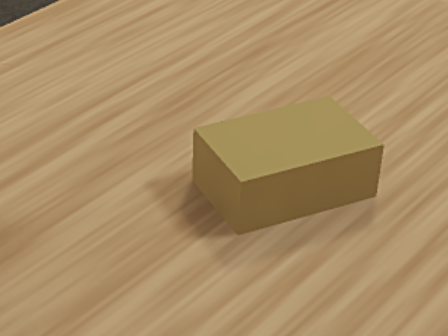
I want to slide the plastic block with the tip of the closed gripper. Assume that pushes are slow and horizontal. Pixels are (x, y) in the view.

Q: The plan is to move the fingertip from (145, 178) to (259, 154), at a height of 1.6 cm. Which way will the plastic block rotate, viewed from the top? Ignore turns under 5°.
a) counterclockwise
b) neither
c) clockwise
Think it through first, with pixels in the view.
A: In the view, it goes mostly right.
The center of mass is at (285, 162). Projected to the push's height, it's at (286, 149).
The push's line passes through the center of mass.
Pushing right, through the center of mass, slides it with almost no turn.
Answer: b
